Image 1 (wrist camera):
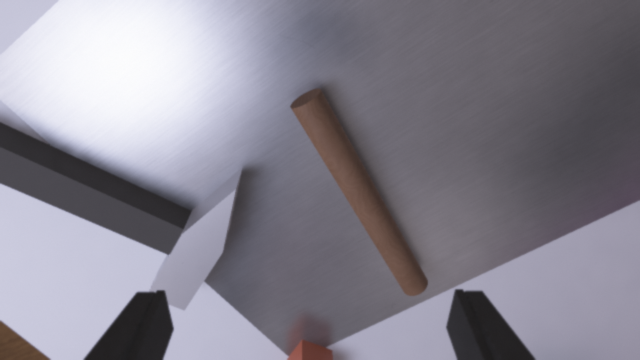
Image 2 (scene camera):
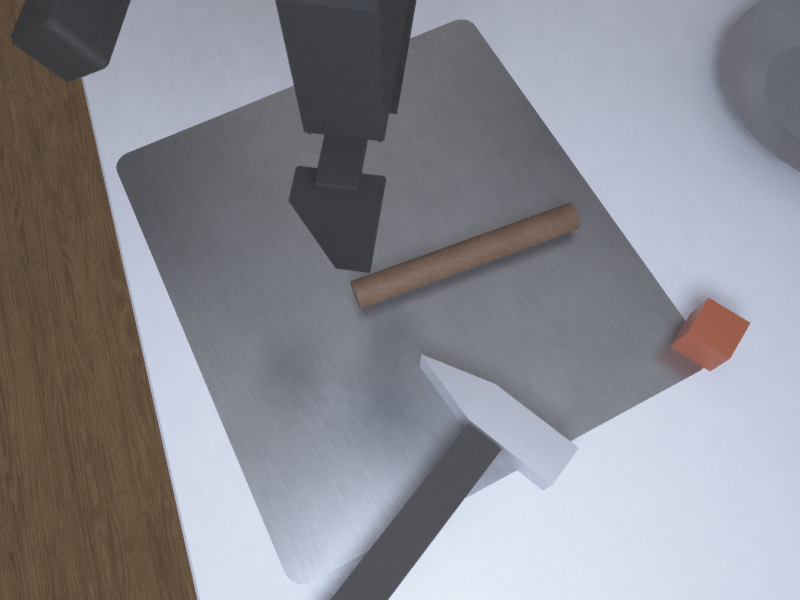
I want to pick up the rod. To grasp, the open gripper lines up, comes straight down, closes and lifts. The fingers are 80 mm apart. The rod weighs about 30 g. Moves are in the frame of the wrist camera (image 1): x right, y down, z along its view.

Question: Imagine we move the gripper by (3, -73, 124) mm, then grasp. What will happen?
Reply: It's held firmly, and lifts cleanly.

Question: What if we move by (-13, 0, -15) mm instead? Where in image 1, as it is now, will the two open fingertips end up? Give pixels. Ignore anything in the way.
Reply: (95, 328) and (417, 327)

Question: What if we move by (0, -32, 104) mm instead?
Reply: (240, 188) and (389, 188)

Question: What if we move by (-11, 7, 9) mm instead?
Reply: (146, 322) and (406, 321)

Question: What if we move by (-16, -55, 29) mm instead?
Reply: (155, 129) and (381, 130)

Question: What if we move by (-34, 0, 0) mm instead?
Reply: (52, 309) and (333, 308)

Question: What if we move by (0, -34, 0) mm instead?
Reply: (170, 189) and (449, 189)

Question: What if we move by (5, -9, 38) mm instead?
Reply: (219, 252) and (430, 252)
